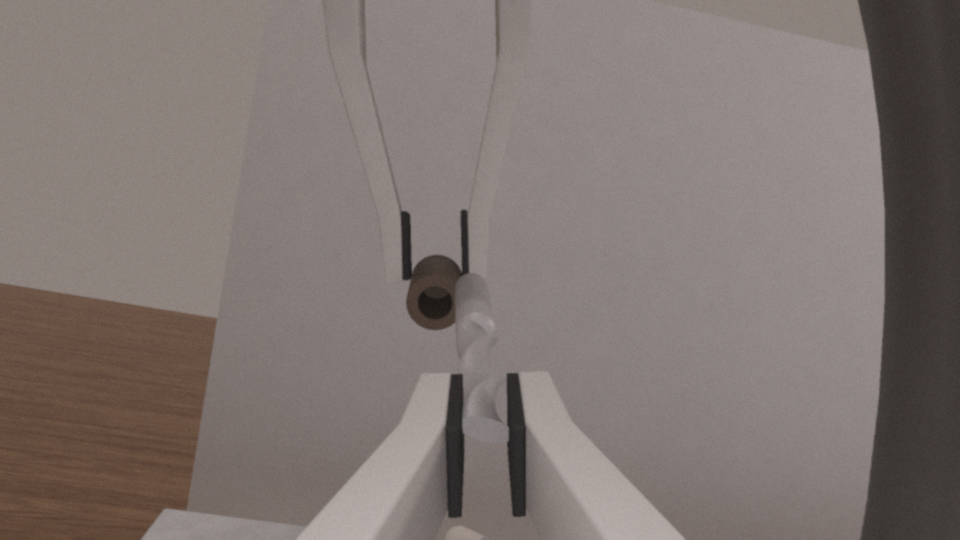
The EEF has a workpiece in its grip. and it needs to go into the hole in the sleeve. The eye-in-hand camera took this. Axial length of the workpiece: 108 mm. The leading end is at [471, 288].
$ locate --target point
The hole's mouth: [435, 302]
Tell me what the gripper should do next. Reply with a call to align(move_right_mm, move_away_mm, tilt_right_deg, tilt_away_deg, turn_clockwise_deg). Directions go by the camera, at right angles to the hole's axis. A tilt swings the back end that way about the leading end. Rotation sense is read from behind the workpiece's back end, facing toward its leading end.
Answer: align(-12.3, 5.2, 0, 0, 0)

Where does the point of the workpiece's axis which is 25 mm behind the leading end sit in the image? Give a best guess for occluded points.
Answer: [473, 308]

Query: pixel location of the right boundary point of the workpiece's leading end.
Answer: [484, 288]

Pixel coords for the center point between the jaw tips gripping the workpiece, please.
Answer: [485, 412]

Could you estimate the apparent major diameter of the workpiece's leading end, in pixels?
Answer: 26

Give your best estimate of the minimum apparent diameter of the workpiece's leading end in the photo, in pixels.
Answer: 25

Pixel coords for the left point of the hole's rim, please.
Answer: [417, 303]

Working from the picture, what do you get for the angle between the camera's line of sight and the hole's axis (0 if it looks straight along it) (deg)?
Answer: 16

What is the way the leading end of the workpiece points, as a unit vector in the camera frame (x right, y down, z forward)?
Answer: [-0.04, -0.23, 0.97]

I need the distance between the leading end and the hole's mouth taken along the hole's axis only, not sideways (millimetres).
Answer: 0.4

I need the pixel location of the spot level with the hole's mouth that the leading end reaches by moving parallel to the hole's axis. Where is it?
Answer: [471, 287]
